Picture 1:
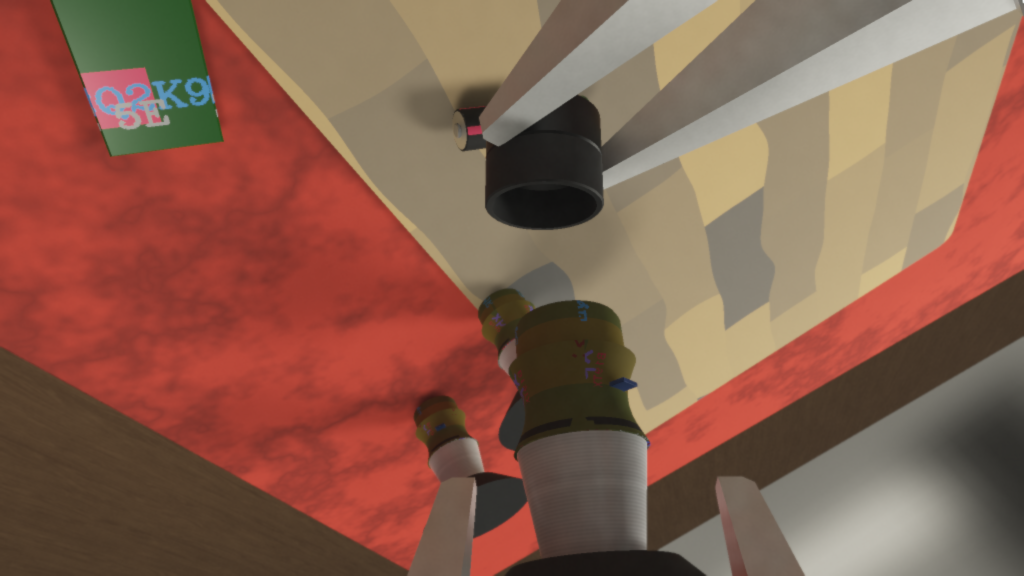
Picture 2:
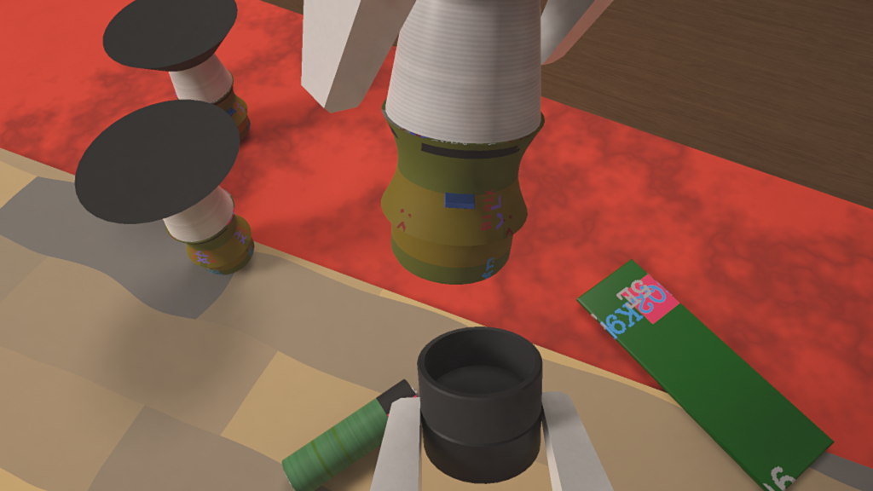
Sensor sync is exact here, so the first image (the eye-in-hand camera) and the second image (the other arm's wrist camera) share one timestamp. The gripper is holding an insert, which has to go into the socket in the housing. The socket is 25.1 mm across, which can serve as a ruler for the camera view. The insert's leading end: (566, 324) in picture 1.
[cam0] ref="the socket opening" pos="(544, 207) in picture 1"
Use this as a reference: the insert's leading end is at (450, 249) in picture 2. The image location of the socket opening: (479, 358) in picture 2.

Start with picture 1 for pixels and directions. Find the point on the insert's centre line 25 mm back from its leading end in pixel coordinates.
(579, 430)
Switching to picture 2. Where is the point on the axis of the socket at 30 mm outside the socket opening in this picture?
(475, 236)
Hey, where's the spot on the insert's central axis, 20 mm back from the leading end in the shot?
(458, 160)
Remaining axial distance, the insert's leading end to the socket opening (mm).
28.3 mm
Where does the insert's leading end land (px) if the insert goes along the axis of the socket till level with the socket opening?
(455, 364)
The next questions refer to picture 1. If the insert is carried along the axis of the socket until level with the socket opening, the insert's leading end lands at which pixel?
(564, 212)
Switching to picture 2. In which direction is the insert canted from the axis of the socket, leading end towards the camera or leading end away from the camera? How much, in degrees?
11 deg away
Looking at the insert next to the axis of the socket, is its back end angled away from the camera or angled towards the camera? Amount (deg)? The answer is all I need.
11 deg towards
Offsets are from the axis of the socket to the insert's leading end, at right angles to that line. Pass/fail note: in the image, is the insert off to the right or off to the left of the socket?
Off to the left
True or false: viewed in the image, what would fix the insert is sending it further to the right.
True
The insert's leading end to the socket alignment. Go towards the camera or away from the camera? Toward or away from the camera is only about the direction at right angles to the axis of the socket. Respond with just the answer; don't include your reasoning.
away
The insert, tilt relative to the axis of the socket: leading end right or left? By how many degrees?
7 deg left
